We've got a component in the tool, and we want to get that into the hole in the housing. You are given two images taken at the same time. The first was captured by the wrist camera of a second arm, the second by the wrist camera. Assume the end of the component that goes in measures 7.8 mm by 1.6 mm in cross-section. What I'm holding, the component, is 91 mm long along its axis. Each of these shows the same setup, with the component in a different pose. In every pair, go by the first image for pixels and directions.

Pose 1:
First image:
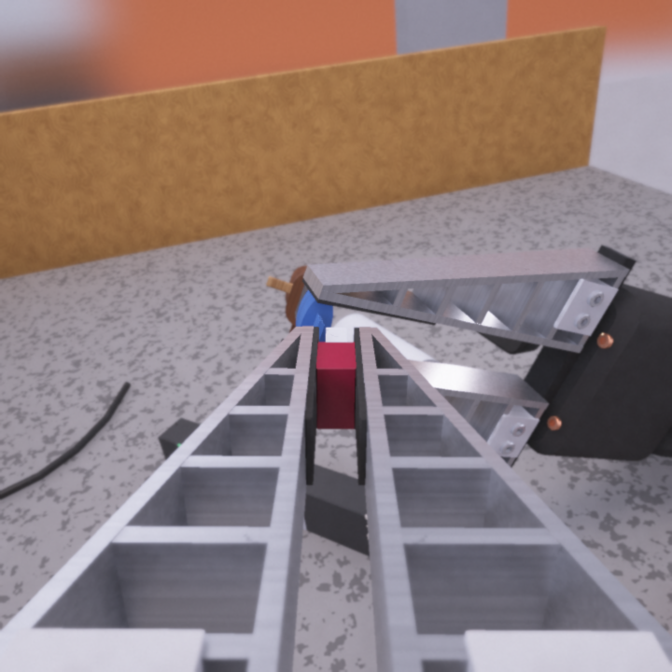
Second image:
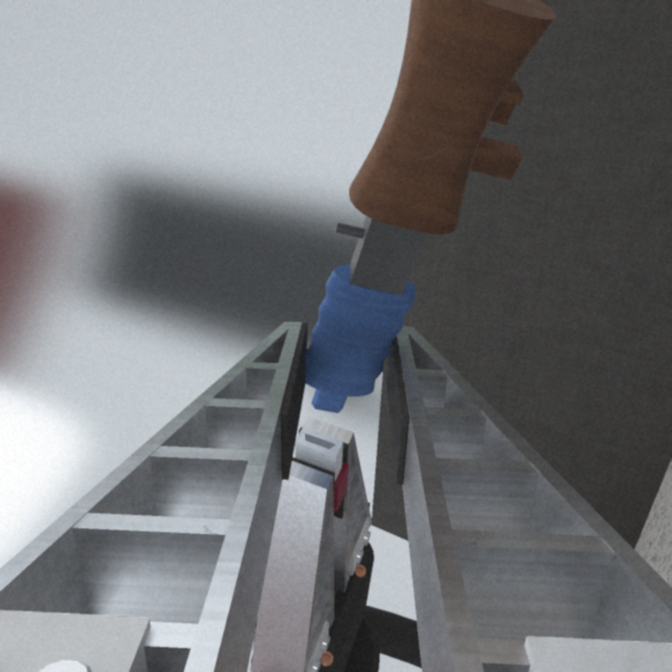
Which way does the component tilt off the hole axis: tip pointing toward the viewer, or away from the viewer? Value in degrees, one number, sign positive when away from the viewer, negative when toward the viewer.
-12
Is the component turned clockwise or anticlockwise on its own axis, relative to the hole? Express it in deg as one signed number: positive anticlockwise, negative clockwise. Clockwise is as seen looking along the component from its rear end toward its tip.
20
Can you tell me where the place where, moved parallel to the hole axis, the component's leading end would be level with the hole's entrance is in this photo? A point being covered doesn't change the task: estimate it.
[316, 348]

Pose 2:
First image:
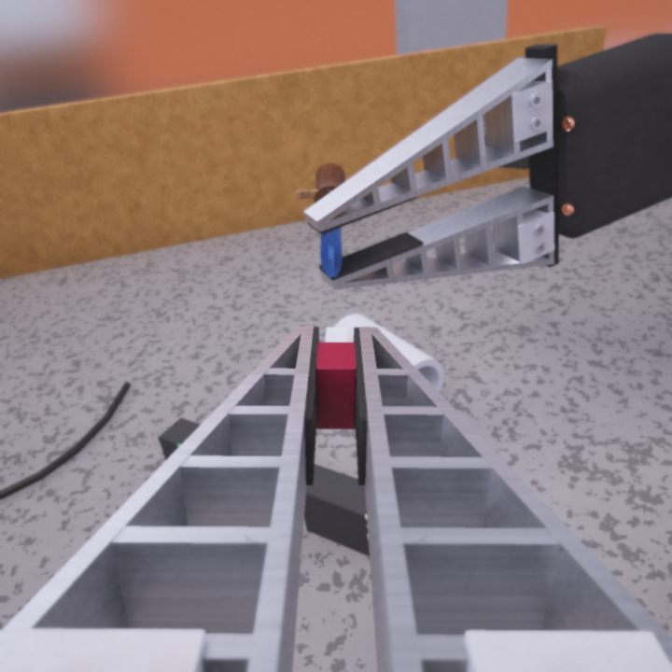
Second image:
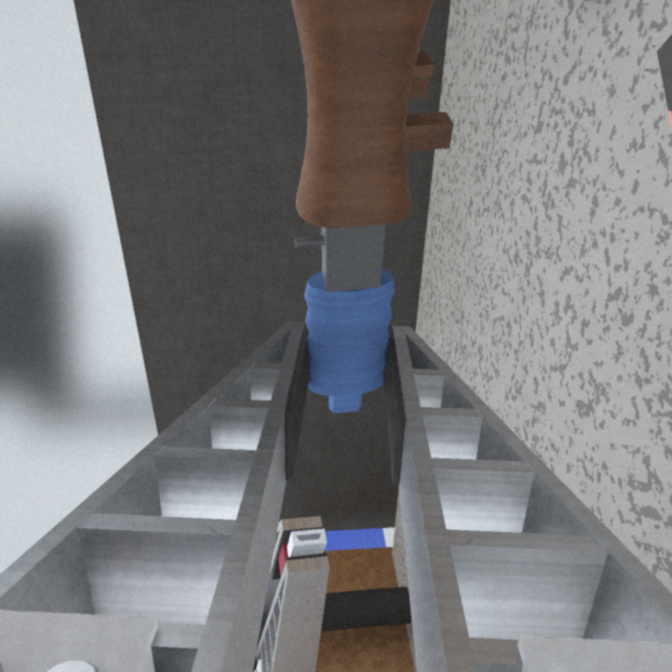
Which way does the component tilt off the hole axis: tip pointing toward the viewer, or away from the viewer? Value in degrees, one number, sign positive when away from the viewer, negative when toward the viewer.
9
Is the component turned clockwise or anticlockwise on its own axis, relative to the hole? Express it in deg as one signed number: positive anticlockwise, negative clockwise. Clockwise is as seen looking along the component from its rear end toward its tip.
-3
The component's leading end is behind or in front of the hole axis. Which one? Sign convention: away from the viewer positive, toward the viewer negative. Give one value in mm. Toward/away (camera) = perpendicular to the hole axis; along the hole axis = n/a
-0.1
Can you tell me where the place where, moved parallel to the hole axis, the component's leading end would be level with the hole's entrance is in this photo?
[328, 348]
